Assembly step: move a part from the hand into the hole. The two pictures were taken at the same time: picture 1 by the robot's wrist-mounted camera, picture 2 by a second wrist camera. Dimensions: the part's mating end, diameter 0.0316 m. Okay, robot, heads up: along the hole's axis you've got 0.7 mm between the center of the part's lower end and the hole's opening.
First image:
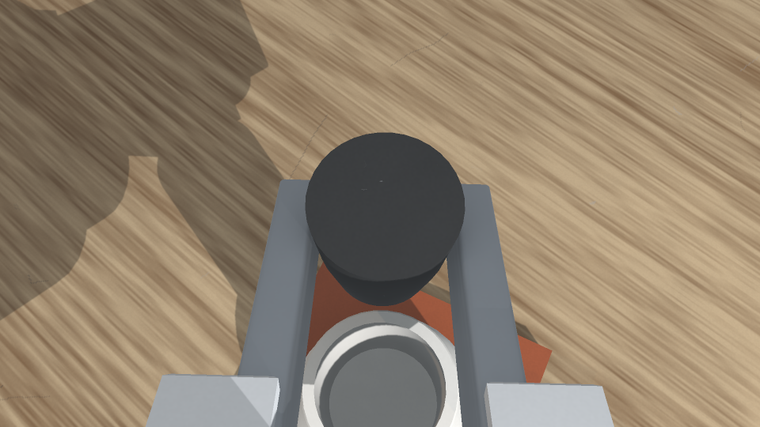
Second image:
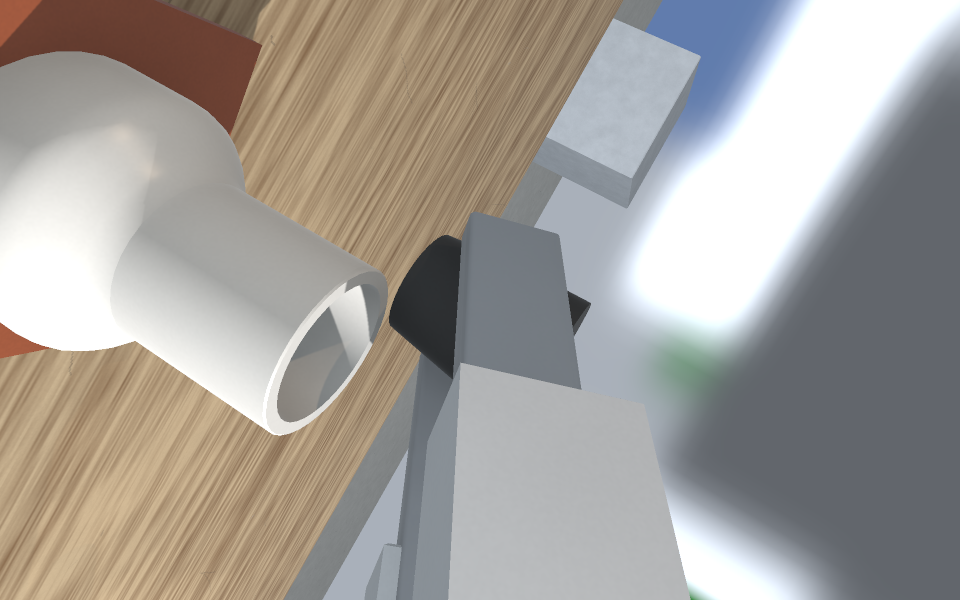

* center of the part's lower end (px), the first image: (382, 256)
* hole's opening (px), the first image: (379, 387)
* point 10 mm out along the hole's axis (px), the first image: (378, 383)
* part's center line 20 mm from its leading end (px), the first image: (383, 231)
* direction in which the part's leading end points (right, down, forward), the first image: [-0.01, 0.36, 0.93]
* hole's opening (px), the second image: (332, 353)
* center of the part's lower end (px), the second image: (421, 282)
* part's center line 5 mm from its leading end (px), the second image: (438, 292)
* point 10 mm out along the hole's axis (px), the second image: (372, 378)
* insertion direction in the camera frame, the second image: [-0.85, -0.48, 0.22]
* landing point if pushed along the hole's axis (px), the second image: (419, 280)
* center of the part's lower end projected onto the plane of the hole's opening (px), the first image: (382, 257)
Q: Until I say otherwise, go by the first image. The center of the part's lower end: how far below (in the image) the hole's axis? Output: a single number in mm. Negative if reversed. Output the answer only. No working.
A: -34
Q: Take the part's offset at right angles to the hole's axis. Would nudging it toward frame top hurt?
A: Yes
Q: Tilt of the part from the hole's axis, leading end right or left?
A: left
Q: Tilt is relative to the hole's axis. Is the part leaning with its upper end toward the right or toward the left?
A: Its upper end is leaning toward the right.
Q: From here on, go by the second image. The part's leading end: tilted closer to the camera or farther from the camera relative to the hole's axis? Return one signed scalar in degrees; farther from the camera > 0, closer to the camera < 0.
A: -1
